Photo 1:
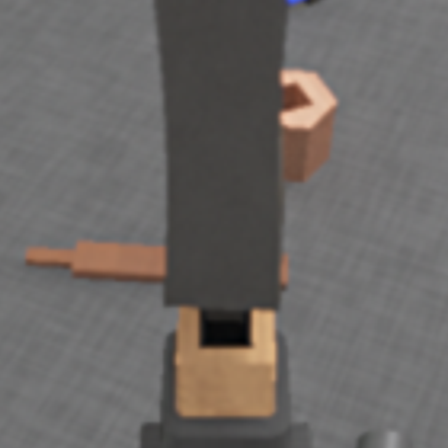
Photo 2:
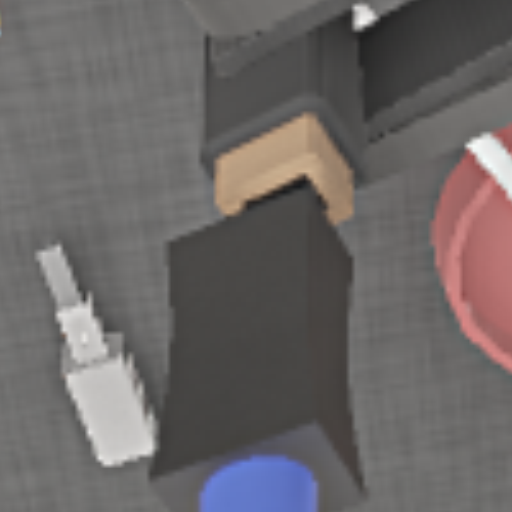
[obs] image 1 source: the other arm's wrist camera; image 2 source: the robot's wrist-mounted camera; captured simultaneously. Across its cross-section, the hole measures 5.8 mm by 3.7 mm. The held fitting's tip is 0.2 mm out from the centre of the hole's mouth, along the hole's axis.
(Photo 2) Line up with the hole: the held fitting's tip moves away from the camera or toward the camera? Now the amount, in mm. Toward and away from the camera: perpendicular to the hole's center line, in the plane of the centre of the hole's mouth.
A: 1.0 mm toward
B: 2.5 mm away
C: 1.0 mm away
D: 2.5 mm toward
A
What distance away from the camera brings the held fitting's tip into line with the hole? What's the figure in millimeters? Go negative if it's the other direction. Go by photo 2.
-1.0
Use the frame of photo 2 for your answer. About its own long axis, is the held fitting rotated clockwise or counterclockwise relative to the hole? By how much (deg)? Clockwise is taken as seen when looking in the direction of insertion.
4° clockwise
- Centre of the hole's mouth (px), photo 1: [225, 320]
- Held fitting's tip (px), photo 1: [227, 299]
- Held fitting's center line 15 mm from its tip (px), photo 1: [227, 142]
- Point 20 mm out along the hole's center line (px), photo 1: [226, 102]
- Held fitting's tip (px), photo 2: [260, 218]
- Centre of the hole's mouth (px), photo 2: [284, 206]
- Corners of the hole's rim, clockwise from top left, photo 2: [243, 205], [304, 176], [326, 207], [265, 236]
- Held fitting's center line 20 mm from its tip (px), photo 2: [259, 375]
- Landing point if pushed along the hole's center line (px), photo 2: [260, 216]
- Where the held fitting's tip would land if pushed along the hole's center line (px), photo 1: [227, 301]
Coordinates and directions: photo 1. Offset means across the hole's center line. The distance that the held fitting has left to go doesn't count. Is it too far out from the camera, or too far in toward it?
Too far out from the camera, 2.3 mm.
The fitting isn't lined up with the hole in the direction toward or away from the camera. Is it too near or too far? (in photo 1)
Too far
